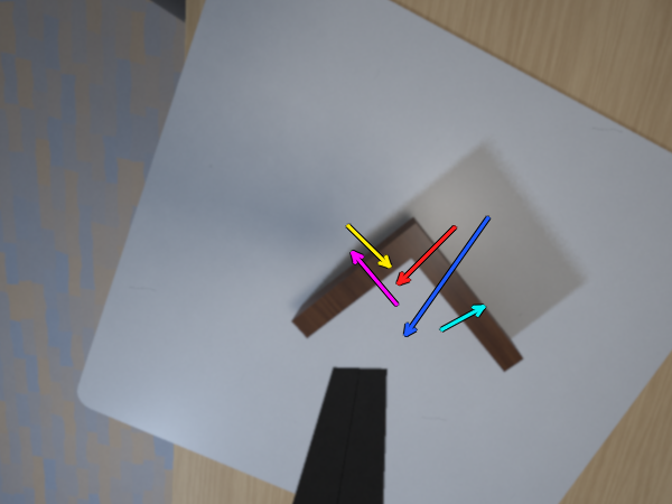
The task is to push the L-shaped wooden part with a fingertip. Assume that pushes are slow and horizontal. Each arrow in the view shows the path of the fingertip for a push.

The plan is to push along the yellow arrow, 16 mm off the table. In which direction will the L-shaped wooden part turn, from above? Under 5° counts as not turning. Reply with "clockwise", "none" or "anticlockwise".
none
